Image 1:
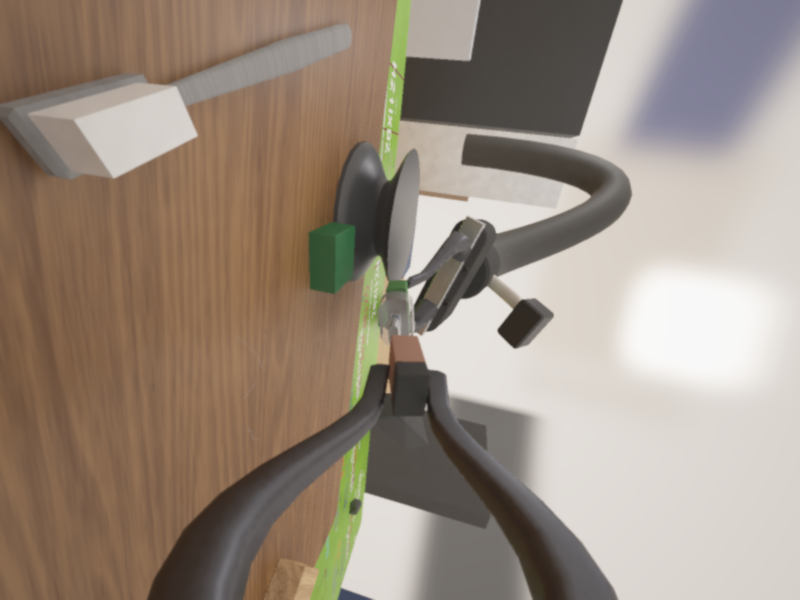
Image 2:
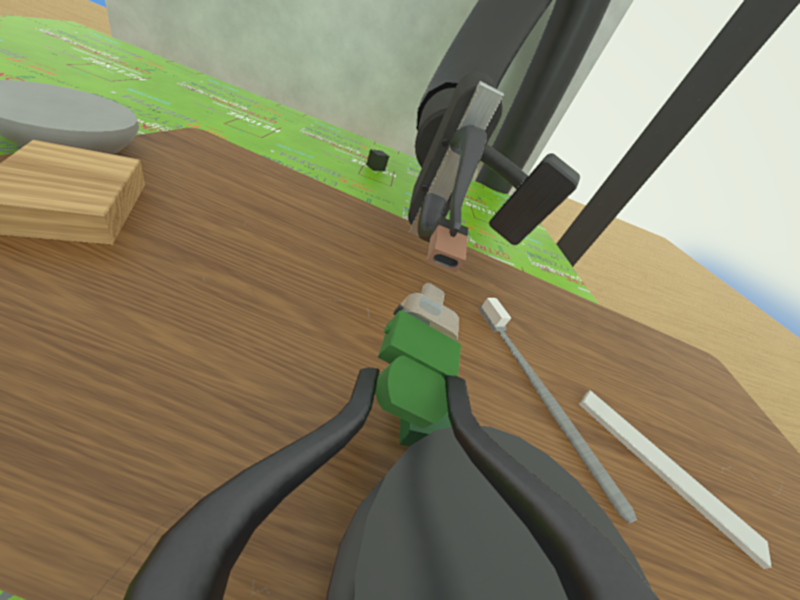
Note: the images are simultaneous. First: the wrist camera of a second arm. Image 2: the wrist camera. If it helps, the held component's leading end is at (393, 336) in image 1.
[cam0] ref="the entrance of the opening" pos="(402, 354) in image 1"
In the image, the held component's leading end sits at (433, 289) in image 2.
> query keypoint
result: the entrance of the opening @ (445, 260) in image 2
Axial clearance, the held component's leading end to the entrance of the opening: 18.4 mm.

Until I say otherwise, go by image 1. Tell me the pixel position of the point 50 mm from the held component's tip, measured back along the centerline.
(400, 301)

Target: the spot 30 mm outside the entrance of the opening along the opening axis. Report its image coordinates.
(395, 318)

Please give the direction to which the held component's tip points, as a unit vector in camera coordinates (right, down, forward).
[-0.06, 0.31, -0.95]

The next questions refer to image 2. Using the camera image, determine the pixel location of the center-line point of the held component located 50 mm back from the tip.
(414, 382)

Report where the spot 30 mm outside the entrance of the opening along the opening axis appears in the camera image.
(438, 310)

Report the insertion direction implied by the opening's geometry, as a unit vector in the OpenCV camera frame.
[0.18, -0.81, 0.55]

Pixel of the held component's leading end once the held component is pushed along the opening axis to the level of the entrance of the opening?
(438, 260)

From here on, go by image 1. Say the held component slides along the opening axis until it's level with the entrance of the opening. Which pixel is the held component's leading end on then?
(397, 360)

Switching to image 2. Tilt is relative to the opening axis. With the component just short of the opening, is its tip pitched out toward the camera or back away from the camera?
Back away from the camera

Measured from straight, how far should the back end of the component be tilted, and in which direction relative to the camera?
11°, away from the camera

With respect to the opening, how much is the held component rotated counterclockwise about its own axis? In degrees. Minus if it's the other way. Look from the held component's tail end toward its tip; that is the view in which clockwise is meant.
-9

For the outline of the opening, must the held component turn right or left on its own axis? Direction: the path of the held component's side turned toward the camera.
left

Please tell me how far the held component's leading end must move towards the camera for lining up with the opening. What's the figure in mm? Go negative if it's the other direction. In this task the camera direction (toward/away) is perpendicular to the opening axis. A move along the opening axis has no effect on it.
1

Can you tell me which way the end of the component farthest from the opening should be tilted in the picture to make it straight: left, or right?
Right

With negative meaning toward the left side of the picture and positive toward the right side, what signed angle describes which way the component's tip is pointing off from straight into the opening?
+2°

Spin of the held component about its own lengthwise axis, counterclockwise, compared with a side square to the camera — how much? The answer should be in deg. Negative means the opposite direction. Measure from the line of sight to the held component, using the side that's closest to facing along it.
-26

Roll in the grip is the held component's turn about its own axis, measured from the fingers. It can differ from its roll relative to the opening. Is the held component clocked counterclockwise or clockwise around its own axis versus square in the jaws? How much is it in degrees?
clockwise, 28°

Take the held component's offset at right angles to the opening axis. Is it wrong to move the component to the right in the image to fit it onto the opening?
No

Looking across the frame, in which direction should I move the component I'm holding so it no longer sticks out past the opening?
To the right.

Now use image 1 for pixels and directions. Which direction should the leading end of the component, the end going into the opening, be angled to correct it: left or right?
right

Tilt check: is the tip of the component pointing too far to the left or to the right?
left
